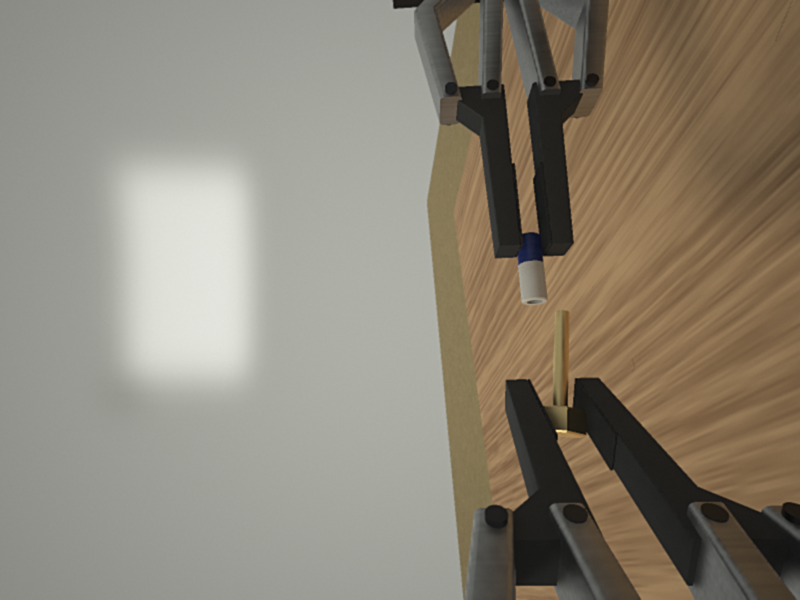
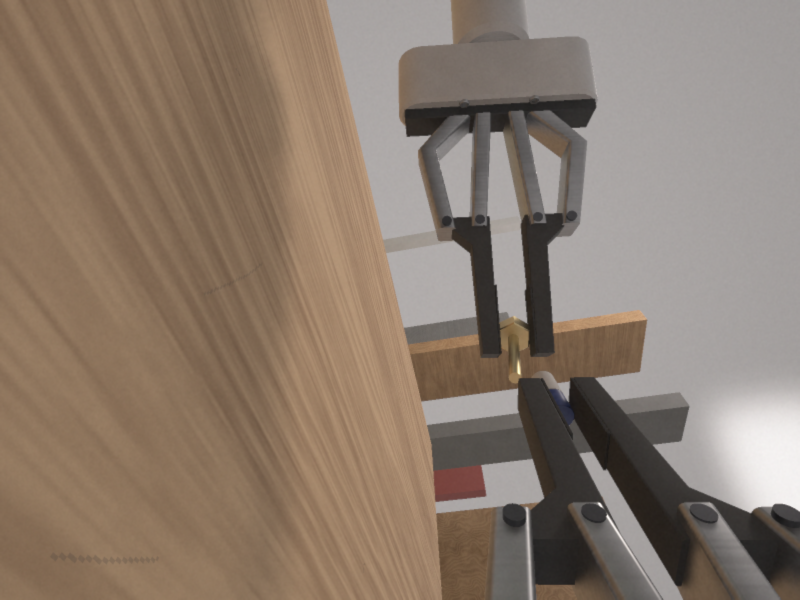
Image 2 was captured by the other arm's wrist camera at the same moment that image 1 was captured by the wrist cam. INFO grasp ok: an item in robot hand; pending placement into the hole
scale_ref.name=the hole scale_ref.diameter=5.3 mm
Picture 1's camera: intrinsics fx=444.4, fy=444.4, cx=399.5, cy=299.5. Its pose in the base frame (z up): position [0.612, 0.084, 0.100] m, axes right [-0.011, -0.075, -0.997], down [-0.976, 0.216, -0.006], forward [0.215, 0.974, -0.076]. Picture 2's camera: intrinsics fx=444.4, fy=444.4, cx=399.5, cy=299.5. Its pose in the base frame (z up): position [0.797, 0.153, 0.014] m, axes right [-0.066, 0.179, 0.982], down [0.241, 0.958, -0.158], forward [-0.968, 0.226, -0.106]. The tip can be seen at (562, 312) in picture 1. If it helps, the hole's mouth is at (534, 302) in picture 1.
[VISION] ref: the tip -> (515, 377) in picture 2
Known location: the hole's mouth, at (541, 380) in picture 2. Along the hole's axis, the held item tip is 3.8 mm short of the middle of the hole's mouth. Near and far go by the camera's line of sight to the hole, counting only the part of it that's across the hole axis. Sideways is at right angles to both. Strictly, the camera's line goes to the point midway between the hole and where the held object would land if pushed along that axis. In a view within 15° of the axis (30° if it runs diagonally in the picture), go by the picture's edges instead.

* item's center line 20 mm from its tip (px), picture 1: (560, 370)
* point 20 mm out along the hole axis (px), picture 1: (541, 360)
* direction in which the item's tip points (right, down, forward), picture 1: [0.15, -0.93, 0.34]
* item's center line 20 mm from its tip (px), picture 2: (513, 352)
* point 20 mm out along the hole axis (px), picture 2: (529, 357)
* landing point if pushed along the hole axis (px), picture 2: (517, 382)
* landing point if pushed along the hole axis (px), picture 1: (561, 301)

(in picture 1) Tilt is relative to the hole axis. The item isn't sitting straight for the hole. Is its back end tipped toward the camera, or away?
Toward

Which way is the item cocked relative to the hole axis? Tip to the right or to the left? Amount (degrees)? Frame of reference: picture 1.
8 deg right

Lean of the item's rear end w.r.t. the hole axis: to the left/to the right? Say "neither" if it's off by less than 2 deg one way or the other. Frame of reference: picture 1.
left

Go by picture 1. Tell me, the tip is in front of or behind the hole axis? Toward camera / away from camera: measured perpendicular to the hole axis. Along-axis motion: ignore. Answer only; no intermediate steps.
behind

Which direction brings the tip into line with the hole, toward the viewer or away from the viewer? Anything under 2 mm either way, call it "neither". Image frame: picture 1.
toward

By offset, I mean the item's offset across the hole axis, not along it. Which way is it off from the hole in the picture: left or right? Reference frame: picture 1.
Right

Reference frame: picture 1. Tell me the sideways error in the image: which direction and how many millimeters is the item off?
Right, 8.4 mm
